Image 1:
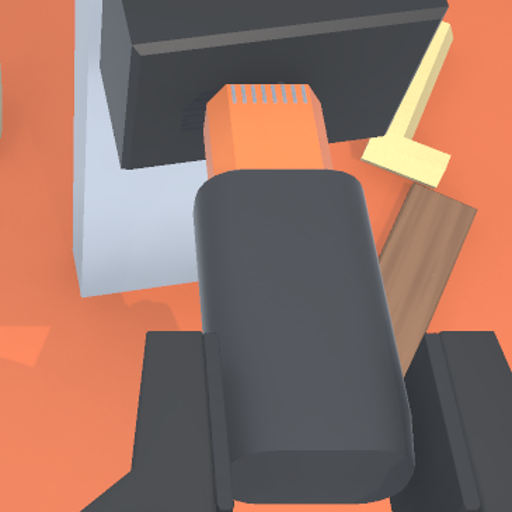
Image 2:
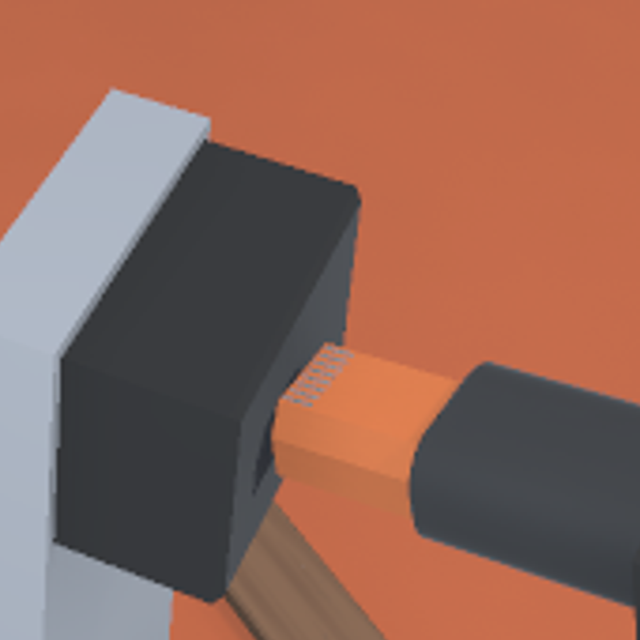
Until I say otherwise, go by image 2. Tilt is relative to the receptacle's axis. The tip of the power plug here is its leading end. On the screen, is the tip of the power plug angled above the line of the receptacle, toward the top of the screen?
No

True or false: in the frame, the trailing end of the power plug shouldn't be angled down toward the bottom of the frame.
False

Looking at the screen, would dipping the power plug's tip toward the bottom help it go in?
No

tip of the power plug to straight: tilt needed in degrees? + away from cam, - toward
-15°

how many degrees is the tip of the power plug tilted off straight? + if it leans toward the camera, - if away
-15°

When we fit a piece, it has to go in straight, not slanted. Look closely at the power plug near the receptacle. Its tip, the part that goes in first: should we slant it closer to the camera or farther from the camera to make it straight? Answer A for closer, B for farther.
A

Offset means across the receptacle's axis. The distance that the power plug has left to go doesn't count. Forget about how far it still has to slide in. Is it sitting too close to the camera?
No

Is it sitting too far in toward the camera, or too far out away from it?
Too far out away from it

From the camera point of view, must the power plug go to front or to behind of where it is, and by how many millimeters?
To front, 0.7 mm

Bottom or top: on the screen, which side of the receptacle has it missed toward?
top
